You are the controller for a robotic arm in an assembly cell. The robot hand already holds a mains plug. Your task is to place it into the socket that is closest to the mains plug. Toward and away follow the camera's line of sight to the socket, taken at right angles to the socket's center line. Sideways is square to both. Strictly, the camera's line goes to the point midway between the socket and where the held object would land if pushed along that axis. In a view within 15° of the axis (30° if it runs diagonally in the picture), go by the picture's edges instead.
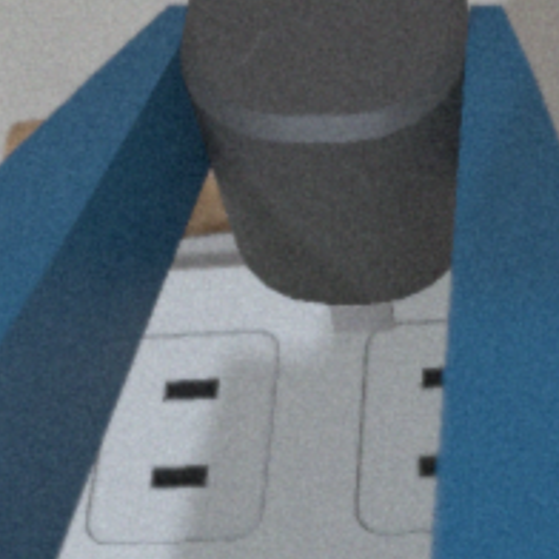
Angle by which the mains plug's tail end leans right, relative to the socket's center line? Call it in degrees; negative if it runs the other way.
6

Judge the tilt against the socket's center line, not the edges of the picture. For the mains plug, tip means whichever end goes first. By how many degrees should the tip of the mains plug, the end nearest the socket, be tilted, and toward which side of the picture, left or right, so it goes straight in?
6° to the right

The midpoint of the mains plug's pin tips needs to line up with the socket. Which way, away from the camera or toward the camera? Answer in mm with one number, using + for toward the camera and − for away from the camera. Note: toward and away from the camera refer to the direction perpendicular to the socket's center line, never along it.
-2

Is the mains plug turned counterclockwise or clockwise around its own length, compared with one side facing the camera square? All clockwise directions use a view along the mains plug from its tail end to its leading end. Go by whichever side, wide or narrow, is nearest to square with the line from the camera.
clockwise

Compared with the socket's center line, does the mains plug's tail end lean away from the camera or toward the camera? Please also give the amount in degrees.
toward, 3 degrees

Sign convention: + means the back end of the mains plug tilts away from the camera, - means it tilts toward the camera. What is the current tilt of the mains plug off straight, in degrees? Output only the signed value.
-3
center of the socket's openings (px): (448,420)
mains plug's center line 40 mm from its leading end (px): (331,52)
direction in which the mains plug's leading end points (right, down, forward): [0.00, 0.58, 0.81]
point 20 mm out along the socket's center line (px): (425,357)
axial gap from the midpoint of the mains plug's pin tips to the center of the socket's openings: 46 mm
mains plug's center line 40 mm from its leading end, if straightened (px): (278,51)
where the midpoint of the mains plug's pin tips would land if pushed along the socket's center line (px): (434,437)
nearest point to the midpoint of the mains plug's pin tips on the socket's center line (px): (387,254)
